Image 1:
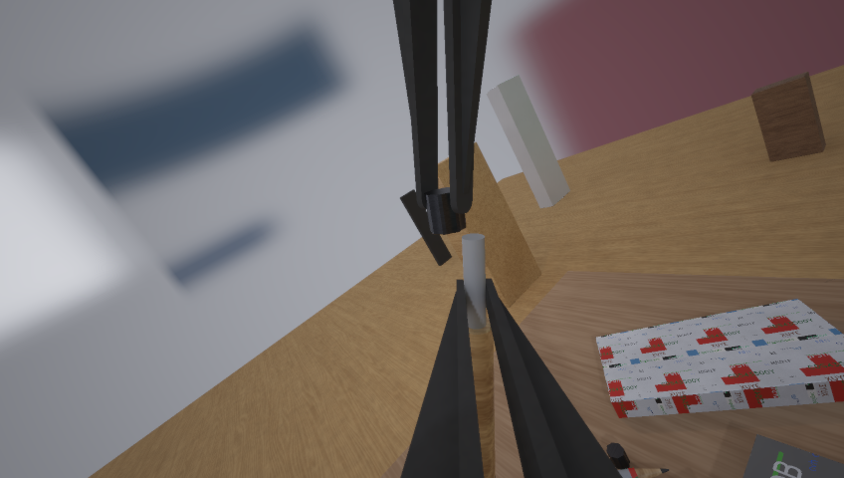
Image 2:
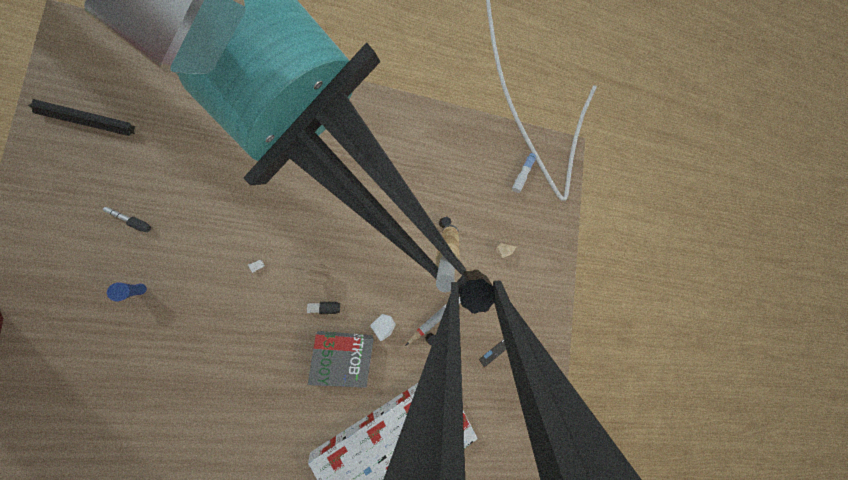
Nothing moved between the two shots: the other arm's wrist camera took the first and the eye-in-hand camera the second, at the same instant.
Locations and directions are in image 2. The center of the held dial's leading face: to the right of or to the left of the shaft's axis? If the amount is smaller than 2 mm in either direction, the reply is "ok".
right
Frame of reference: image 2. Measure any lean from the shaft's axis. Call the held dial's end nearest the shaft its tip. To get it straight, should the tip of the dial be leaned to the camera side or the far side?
Lean it 3° to the camera side.
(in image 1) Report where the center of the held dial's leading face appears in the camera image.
[448, 229]
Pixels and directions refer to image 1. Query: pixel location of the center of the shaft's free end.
[473, 236]
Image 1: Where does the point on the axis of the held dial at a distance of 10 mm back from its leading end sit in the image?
[444, 206]
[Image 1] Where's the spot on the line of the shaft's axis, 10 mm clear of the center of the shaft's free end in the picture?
[472, 212]
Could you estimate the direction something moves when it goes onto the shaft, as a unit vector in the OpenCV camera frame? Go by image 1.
[0.08, 0.95, 0.31]
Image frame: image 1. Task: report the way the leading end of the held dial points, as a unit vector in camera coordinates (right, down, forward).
[0.16, 0.94, 0.30]
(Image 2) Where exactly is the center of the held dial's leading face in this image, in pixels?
[473, 285]
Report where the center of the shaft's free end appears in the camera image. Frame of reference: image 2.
[445, 283]
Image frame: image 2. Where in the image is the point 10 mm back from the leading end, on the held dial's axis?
[475, 291]
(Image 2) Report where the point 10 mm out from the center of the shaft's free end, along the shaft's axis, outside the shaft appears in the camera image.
[444, 290]
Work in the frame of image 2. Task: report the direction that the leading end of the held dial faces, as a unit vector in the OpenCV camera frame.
[0.04, -0.14, 0.99]
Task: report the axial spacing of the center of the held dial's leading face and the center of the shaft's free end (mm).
1.1
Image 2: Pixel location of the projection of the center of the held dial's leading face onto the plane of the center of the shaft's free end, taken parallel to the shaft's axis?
[473, 284]
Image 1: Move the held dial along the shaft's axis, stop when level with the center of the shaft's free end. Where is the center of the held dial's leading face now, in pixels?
[448, 231]
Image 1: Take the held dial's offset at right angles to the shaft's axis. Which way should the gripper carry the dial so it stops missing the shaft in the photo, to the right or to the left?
It should carry it to the right.
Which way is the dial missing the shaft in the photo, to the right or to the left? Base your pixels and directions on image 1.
It's missing it to the left.
